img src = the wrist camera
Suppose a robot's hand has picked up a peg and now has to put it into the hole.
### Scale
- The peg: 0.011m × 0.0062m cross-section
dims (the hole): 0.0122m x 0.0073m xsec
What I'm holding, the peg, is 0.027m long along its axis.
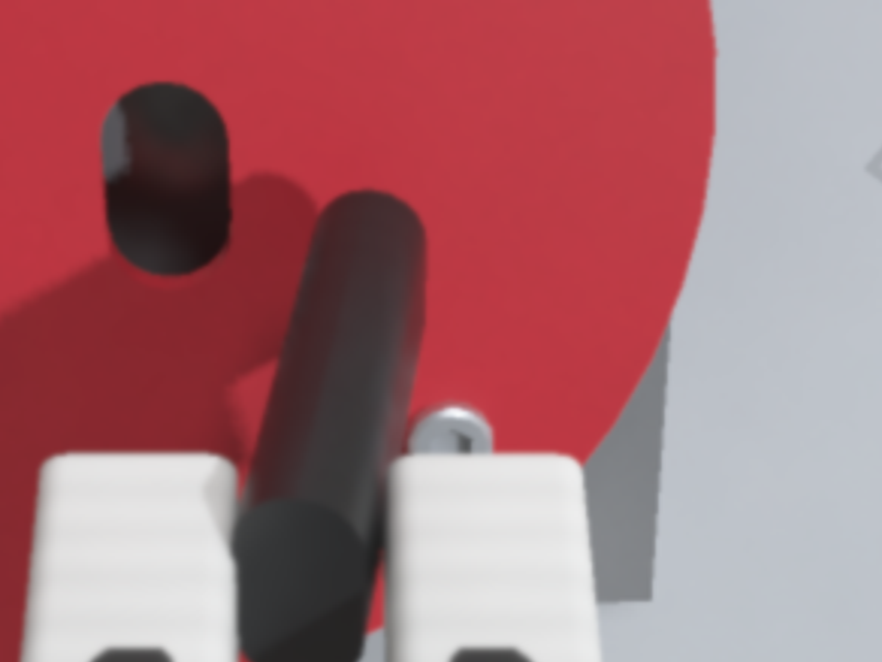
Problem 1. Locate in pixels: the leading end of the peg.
(370, 279)

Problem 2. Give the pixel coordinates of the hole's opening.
(166, 187)

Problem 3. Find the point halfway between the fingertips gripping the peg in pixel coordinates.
(311, 515)

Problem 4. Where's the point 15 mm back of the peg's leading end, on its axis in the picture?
(333, 439)

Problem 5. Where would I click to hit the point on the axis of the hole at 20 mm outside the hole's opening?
(157, 318)

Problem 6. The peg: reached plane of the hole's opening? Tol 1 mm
no

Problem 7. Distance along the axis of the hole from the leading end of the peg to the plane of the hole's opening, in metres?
0.008 m

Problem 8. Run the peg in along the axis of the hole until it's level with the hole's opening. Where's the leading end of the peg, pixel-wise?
(362, 228)

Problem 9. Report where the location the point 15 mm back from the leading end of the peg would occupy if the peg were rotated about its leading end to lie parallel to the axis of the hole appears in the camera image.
(386, 389)

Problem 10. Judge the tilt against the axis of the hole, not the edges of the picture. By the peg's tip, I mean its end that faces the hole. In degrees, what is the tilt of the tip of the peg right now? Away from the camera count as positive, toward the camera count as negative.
-11°

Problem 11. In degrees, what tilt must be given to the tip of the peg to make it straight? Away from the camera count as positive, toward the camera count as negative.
+11°

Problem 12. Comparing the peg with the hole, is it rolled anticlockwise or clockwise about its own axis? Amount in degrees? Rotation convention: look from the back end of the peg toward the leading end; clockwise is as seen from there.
0°

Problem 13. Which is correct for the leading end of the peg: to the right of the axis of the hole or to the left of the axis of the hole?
right

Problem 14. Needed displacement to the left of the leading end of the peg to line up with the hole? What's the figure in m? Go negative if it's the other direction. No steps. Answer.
0.011

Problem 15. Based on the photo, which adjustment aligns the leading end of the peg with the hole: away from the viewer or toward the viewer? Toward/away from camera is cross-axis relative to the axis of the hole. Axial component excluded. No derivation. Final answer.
toward

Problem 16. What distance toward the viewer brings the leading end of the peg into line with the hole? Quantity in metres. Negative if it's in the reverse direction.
0.003

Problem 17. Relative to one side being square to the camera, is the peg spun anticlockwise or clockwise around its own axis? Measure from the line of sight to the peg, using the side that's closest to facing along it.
anticlockwise

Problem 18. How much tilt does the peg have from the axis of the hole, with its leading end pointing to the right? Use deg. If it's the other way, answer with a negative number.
10
